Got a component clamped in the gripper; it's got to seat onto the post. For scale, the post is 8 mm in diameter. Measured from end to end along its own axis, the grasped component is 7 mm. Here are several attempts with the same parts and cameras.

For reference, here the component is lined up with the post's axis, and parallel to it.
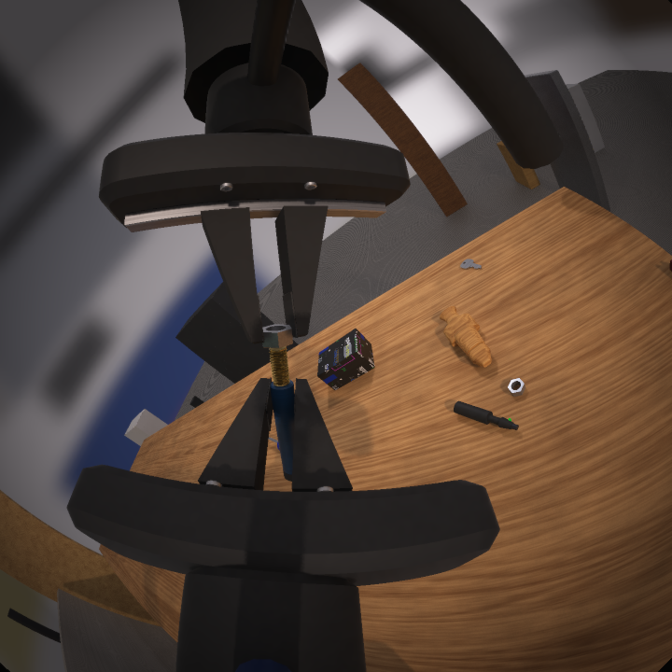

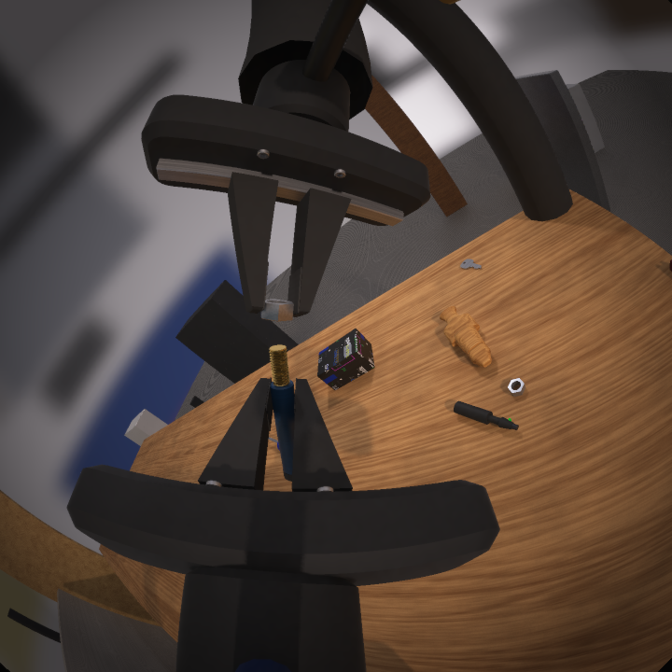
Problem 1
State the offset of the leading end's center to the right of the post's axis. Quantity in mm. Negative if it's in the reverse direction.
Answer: 0
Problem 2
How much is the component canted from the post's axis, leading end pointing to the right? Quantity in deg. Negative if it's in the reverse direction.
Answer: -9
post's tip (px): [277, 347]

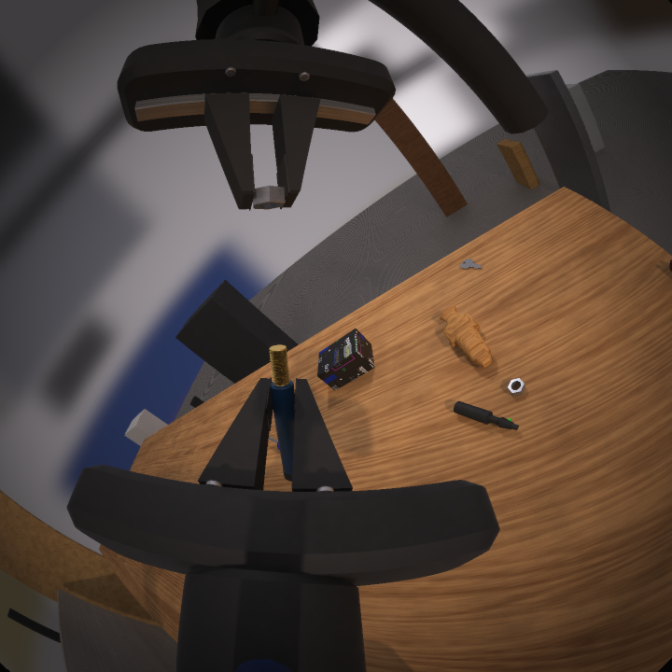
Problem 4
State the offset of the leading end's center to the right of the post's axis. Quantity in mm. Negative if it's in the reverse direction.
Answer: 0
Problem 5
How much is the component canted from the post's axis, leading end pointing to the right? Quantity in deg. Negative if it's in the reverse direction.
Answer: 1
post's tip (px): [277, 347]
